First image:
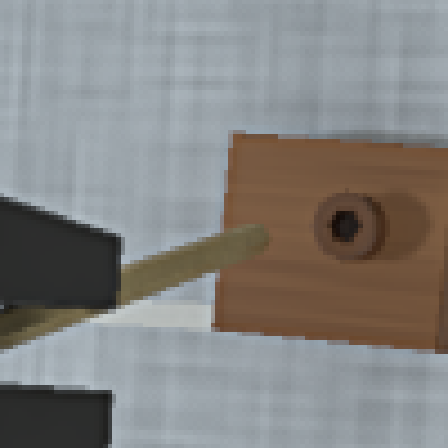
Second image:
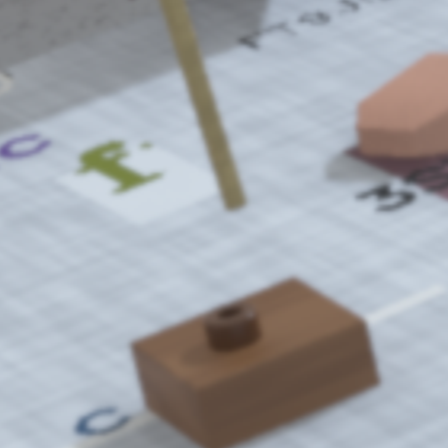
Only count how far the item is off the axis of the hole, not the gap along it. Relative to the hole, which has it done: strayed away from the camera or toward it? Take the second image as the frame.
away
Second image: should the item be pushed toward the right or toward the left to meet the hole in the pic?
toward the left
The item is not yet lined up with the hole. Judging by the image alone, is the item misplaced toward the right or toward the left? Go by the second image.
Toward the right
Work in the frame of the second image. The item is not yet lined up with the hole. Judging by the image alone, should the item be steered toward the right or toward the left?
Toward the left
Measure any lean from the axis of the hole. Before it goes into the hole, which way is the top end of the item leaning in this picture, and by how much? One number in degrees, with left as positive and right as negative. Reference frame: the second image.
4°
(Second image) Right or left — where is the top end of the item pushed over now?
It is pushed over to the left.
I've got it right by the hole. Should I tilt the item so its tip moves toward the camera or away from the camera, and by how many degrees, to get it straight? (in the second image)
Tip away from the camera, 9°
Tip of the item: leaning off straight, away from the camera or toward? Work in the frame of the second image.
Toward
